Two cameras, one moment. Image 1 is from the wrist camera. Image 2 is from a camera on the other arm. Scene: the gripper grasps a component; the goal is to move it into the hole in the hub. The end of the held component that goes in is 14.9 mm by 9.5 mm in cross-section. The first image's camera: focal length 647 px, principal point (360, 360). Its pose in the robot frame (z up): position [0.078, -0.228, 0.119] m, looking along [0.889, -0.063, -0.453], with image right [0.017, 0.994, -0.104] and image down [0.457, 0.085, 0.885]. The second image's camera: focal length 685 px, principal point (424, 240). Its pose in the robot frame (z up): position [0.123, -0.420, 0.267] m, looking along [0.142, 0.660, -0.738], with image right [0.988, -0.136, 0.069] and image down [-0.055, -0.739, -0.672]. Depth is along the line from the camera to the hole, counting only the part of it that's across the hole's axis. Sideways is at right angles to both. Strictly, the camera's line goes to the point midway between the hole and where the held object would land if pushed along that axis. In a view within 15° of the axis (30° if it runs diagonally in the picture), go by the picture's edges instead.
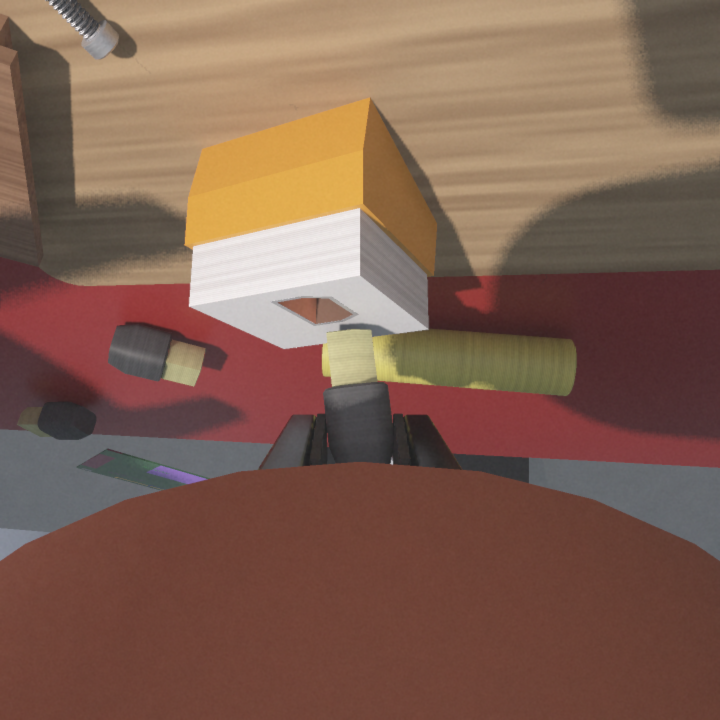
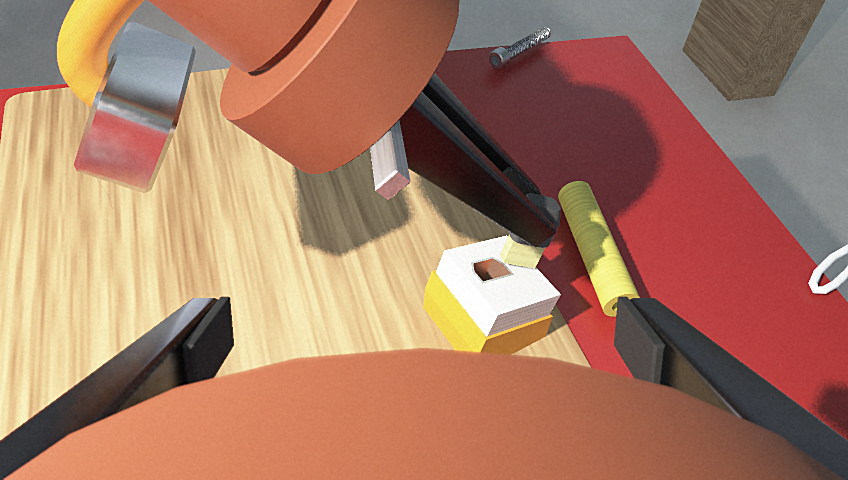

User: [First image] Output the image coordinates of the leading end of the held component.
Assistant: (349, 337)

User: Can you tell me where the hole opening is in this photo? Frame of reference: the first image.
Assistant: (319, 310)

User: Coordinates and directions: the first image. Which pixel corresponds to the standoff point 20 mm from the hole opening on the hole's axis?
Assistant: (317, 407)

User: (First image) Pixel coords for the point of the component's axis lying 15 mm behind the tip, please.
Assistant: (356, 404)

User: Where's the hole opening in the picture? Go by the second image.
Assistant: (490, 269)

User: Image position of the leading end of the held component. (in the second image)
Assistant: (515, 259)

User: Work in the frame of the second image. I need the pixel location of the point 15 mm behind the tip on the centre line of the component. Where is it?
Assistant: (529, 230)

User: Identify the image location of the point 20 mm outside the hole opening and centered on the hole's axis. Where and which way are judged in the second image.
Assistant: (506, 233)

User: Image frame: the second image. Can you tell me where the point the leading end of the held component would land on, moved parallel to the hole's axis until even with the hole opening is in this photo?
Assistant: (514, 262)

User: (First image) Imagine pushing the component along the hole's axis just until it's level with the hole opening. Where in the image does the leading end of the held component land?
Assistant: (349, 328)

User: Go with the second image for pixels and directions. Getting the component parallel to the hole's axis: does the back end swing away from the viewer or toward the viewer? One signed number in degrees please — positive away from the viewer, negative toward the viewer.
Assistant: -7.6

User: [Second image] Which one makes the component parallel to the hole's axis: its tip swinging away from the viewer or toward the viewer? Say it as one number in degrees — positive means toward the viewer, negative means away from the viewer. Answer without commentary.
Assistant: -7.6

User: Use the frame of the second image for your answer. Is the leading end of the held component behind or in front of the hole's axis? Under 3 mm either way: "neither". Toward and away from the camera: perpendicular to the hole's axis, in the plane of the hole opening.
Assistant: Behind

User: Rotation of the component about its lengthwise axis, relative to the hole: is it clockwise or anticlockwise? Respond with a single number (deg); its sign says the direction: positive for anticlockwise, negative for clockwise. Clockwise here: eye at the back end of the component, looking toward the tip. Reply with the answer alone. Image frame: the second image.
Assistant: -25.7

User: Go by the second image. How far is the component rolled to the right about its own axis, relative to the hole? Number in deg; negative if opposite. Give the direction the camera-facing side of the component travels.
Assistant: -25.7

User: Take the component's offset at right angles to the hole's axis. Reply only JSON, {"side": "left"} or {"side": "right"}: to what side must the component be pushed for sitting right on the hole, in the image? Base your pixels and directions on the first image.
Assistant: {"side": "left"}
